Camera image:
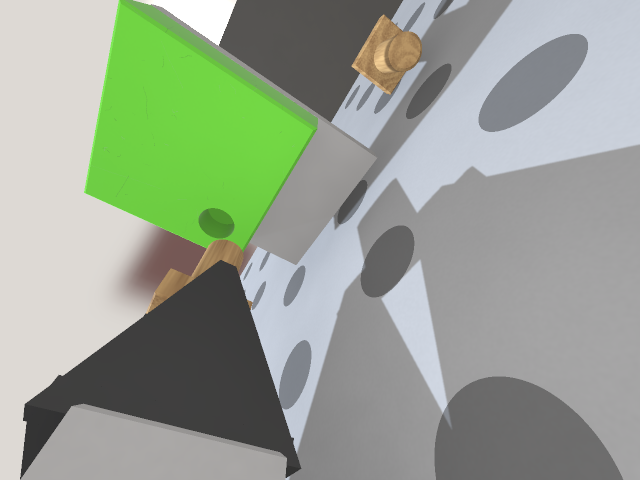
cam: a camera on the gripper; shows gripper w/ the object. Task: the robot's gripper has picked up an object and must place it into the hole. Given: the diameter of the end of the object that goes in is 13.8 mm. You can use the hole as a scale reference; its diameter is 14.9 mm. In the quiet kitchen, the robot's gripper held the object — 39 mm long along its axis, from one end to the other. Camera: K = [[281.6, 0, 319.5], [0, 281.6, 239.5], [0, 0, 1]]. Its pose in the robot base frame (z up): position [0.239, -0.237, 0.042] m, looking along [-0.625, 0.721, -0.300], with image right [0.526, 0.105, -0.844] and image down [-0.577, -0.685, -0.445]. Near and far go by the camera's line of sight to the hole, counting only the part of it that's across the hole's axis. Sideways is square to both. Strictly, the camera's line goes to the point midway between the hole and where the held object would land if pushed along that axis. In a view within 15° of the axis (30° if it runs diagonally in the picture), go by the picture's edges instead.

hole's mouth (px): [216, 223]
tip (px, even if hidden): [226, 252]
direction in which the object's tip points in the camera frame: [0.00, -0.56, 0.83]
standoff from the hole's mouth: 14.1 mm

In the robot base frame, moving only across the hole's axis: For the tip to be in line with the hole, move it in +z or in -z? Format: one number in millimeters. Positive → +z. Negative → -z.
8.5

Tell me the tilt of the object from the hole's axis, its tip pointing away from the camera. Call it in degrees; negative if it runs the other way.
0

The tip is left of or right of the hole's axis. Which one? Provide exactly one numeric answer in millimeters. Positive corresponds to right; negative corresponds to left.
8.5

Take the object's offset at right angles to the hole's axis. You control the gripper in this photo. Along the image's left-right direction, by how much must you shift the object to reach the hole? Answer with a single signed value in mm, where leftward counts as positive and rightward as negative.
+8.5 mm

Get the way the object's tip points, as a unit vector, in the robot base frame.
[-0.20, 0.98, 0.00]

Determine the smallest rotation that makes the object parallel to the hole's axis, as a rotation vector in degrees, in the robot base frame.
[0, 0, 0]

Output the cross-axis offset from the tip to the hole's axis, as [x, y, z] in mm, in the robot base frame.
[0.0, 0.0, 8.5]

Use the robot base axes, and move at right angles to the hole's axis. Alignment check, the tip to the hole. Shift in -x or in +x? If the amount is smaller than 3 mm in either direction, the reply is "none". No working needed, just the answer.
none
